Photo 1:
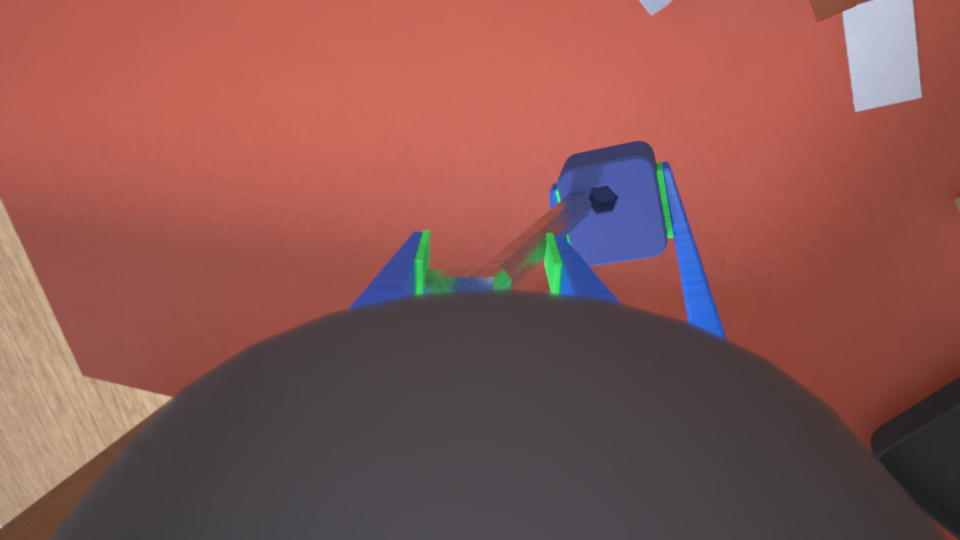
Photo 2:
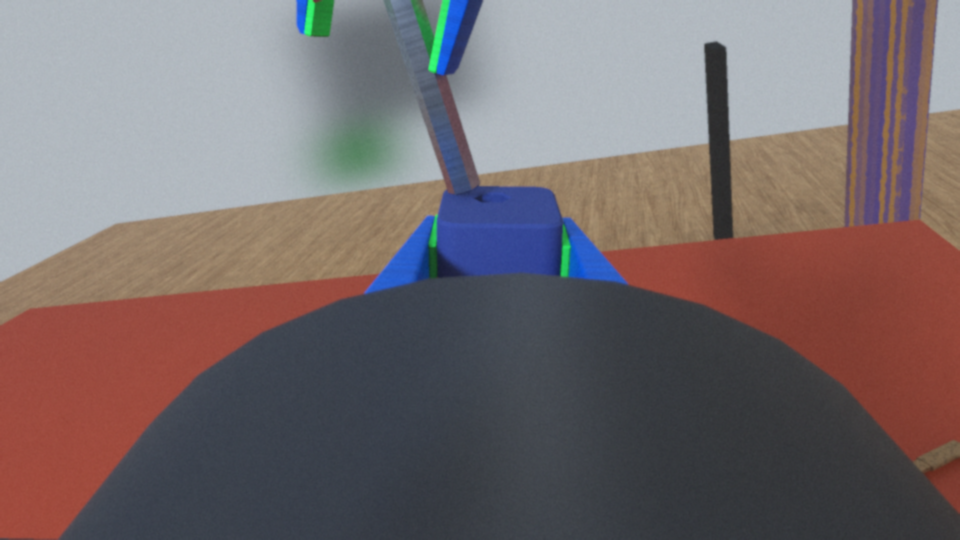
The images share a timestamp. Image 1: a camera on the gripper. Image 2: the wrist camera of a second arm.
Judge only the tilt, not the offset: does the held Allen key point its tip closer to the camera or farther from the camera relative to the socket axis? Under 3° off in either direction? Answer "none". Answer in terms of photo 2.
none
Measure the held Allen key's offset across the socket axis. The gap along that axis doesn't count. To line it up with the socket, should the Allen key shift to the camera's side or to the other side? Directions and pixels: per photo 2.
the camera's side
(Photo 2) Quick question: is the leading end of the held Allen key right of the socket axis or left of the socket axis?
Left
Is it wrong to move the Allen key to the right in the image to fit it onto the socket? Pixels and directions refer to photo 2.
No
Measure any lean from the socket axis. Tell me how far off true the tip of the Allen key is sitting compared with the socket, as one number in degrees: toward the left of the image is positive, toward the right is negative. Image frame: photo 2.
-17.6°
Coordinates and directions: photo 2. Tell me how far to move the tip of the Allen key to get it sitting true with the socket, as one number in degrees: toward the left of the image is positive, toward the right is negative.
17.6°
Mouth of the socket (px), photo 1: (602, 199)
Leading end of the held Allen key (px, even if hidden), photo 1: (579, 203)
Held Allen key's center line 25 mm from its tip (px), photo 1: (546, 233)
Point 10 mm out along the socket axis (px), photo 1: (600, 210)
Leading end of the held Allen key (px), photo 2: (465, 189)
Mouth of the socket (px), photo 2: (491, 197)
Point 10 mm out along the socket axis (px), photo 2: (491, 160)
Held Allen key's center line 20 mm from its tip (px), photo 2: (441, 118)
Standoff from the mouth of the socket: 2 mm
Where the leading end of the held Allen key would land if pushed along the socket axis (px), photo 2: (465, 196)
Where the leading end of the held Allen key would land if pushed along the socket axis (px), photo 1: (579, 201)
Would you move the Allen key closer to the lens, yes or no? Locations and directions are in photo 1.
Yes
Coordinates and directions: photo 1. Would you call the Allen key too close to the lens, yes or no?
No
